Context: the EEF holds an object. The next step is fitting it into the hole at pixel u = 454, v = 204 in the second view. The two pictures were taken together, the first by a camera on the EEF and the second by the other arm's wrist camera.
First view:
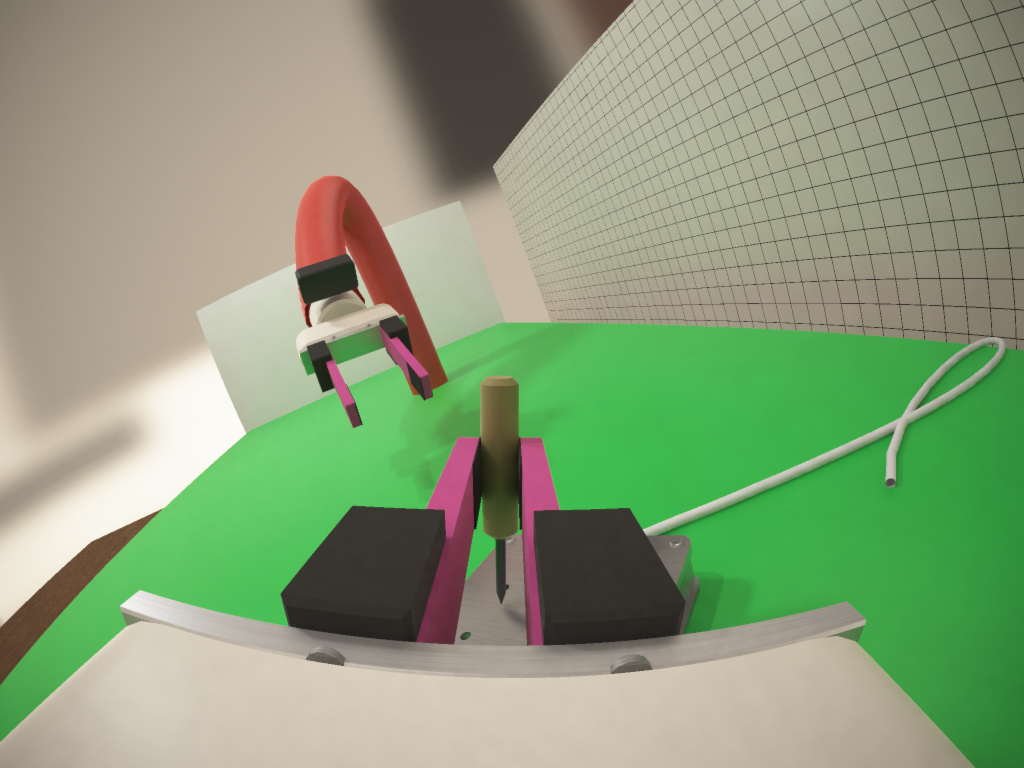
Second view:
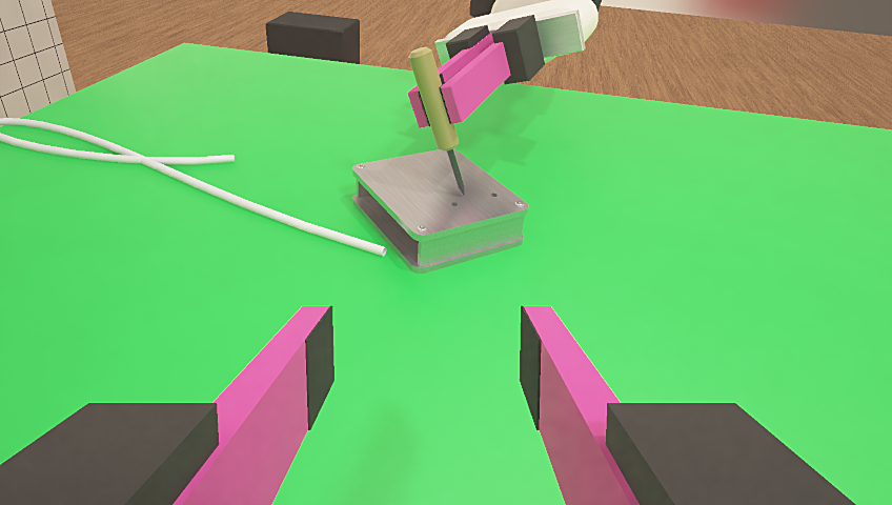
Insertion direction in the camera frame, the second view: [-0.07, 0.84, 0.54]
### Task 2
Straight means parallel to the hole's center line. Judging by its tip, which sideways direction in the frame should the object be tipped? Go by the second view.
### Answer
Left
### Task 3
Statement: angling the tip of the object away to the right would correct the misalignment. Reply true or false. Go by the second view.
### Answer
false
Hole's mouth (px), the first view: (504, 587)
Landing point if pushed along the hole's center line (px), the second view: (463, 196)
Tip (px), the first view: (501, 603)
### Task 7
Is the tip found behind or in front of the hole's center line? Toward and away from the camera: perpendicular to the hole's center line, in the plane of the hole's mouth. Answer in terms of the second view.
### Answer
Behind
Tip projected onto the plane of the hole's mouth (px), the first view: (502, 605)
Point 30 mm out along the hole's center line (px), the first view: (475, 528)
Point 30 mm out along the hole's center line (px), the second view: (458, 155)
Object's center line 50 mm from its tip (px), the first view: (500, 480)
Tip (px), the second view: (463, 195)
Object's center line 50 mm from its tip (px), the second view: (438, 113)
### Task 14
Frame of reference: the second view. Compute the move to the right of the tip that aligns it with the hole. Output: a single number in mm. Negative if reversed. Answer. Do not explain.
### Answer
-5
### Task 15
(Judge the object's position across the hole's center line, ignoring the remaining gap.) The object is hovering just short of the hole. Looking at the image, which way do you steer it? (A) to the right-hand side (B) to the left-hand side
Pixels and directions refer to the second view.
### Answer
B
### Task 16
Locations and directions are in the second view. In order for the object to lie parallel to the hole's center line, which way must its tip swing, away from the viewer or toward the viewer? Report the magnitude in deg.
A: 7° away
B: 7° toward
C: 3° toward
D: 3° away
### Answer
D
